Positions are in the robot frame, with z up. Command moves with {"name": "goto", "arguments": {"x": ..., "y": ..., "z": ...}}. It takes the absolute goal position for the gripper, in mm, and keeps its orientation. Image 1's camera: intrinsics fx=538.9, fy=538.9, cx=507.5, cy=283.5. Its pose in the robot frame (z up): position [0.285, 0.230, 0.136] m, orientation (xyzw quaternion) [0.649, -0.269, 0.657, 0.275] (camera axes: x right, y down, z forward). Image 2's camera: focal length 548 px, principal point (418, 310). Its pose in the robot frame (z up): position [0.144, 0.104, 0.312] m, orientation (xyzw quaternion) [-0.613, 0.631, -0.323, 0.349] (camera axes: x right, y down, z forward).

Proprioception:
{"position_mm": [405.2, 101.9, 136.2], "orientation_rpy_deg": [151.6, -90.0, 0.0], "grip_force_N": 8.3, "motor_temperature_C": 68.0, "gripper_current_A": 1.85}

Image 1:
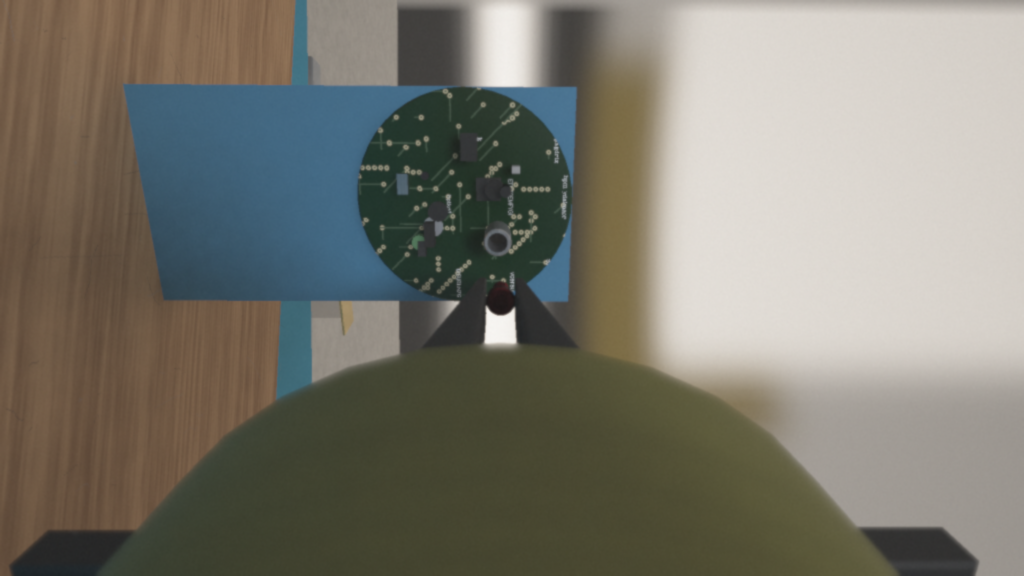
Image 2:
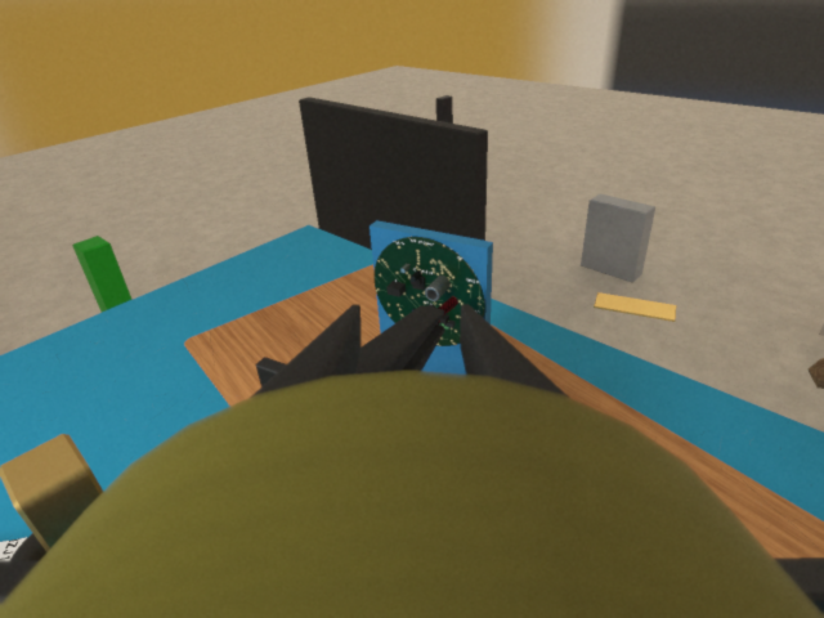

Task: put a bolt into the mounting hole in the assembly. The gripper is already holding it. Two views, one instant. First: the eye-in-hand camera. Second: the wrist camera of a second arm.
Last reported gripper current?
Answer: 1.85 A
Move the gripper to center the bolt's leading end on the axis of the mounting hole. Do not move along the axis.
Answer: {"name": "goto", "arguments": {"x": 413.1, "y": 116.4, "z": 135.1}}
